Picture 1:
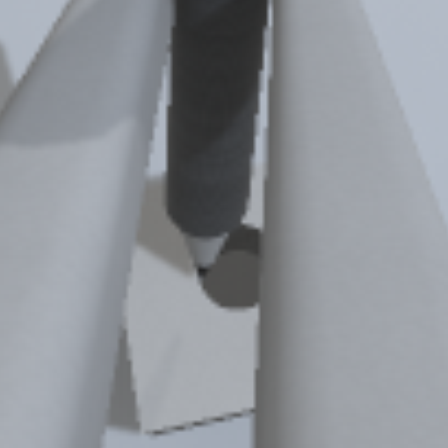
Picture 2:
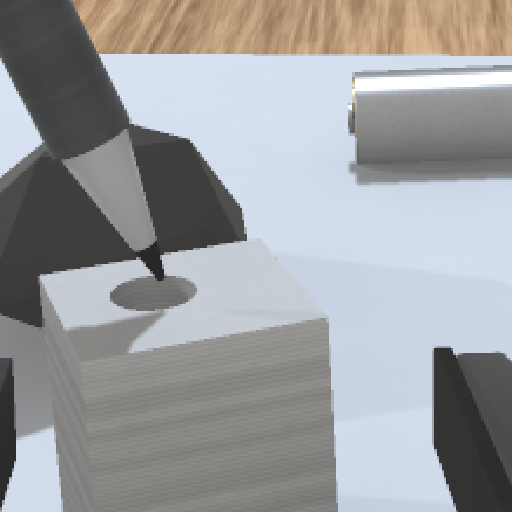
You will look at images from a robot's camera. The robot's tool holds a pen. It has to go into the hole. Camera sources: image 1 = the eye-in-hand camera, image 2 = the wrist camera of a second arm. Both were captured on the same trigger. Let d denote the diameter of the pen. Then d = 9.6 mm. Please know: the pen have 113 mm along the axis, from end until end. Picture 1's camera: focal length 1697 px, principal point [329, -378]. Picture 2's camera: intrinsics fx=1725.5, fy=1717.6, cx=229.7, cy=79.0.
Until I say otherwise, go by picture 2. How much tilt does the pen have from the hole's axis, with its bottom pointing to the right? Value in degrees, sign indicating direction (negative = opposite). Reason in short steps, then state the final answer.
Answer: Bottom at [162, 278]
30 mm back along its center line: [43, 45]
If it were straight, that would be at [141, 22]
The difference has a component of 99.1 px to the left
At about 9.31 px/mm, that's 99.1 / 9.31 = 10.6 mm
Its tail end leans asin(10.6 / 30) = 21° that way, so its bottom points to the right
=> 21
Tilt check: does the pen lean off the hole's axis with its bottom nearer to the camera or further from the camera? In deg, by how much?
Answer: nearer, 2 degrees
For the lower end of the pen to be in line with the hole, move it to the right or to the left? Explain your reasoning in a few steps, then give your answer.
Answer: Bottom at [162, 278], hole at [153, 292]
Gap along the axis ≈ 3.5 mm
Pushed straight in, it lands at [164, 307]
Its miss has a component of 9.5 px to the right
Scale that way ≈ 8.77 px/mm
Offset = 9.5 / 8.77 = 1.1 mm
=> left
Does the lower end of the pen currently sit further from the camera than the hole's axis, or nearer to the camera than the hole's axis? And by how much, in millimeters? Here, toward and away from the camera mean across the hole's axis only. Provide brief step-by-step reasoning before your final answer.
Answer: Bottom at [162, 278], hole at [153, 292]
Gap along the axis ≈ 3.5 mm
Pushed straight in, it lands at [164, 307]
Its miss has a component of 15.3 px nearer to the camera
Scale that way ≈ 3.52 px/mm
Offset = 15.3 / 3.52 = 4.3 mm
=> nearer, 4.3 mm
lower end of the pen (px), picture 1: [201, 273]
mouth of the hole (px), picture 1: [237, 266]
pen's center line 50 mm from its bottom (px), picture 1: [217, 45]
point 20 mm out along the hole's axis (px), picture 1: [238, 249]
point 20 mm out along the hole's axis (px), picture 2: [140, 128]
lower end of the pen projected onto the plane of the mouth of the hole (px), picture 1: [202, 275]
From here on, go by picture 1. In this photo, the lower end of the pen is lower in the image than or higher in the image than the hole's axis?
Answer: lower
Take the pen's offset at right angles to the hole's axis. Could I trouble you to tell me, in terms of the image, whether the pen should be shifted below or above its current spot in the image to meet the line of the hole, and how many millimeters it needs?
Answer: Above, 1.1 mm
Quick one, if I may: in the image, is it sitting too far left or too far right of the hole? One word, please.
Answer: left
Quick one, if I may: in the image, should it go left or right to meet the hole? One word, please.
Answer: right
